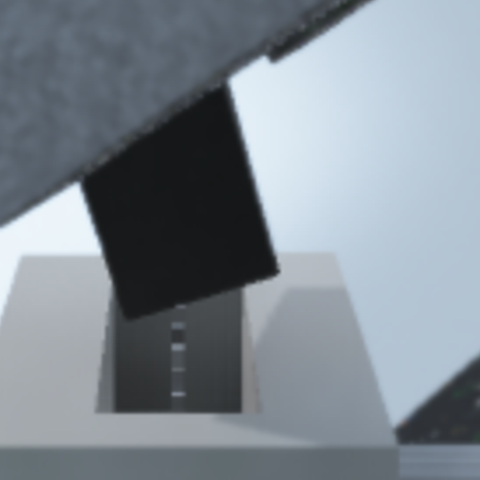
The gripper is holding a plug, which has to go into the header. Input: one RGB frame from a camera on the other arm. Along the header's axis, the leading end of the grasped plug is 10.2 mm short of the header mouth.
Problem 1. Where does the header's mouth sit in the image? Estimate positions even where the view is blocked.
(178, 333)

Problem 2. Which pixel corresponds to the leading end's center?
(177, 165)

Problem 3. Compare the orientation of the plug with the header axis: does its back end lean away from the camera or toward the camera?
Toward

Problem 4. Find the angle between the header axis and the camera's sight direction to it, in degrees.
77.6°

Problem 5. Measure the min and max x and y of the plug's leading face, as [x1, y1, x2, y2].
[95, 39, 281, 324]

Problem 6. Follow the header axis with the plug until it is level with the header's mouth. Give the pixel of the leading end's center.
(178, 333)

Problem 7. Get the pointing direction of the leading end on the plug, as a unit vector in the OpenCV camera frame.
[0.29, 0.86, 0.41]

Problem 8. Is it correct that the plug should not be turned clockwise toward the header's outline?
No
